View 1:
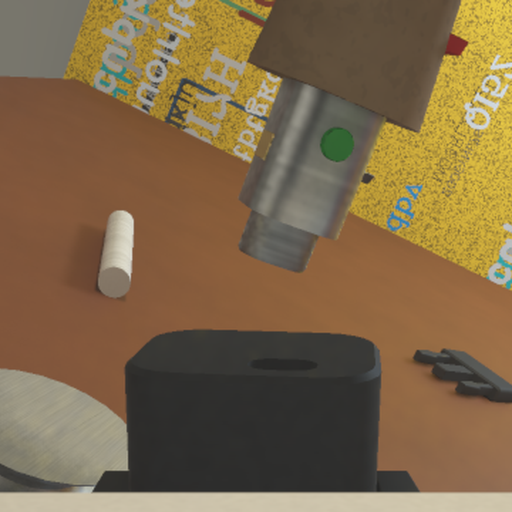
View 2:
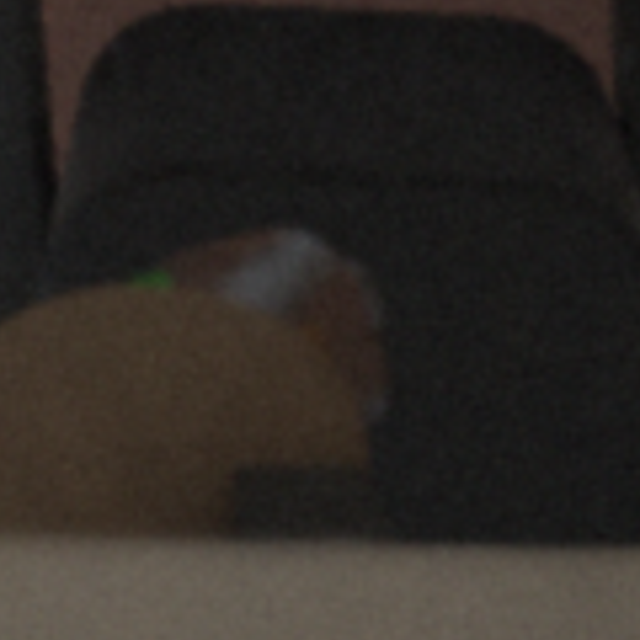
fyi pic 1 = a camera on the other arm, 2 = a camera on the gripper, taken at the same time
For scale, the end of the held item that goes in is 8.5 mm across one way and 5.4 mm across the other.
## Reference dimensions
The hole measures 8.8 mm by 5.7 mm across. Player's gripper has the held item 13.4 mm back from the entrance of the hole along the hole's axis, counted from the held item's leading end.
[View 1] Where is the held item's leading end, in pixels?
[270, 260]
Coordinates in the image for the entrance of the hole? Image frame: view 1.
[282, 364]
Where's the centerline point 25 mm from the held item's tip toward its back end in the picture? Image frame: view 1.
[355, 44]
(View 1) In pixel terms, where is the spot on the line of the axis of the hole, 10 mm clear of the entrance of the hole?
[283, 284]
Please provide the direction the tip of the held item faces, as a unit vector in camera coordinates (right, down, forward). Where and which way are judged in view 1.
[-0.36, 0.89, 0.28]
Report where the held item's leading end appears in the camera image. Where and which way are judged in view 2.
[301, 310]
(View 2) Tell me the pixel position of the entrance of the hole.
[274, 288]
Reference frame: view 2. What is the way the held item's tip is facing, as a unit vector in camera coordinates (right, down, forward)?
[0.44, -0.23, 0.87]
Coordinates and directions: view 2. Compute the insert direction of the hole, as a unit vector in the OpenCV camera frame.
[0.09, -0.25, 0.96]
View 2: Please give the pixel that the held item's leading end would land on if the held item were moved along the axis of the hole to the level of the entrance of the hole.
[301, 215]
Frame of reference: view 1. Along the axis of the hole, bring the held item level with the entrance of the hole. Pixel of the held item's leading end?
[269, 372]
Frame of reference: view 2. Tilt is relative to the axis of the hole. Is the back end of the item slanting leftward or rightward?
It slants leftward.
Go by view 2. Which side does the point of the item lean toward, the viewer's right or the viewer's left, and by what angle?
The viewer's right, 21°
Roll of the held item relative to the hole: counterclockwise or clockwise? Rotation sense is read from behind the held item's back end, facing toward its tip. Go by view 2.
Counterclockwise
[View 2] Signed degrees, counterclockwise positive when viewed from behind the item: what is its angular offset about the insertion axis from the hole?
+23
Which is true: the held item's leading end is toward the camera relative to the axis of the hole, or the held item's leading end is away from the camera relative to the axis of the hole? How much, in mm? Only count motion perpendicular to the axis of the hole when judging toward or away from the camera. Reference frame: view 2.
Toward, 3.9 mm
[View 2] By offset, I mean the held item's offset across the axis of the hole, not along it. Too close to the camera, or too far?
Too close.
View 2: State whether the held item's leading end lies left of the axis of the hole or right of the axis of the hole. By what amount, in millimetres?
Right, 1.3 mm
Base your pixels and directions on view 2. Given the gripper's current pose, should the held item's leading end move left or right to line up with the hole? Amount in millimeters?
Left, 1.3 mm
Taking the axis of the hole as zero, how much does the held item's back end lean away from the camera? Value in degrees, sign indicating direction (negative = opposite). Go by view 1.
-1
